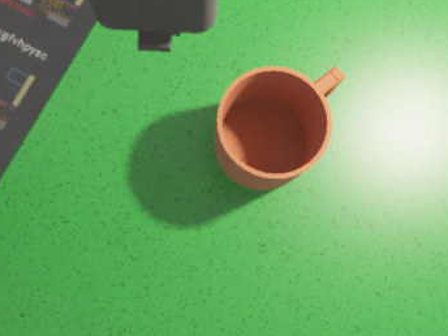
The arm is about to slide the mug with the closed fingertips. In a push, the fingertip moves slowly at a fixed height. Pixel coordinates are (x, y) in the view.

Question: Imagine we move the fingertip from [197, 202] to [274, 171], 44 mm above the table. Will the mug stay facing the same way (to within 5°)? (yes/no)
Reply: no
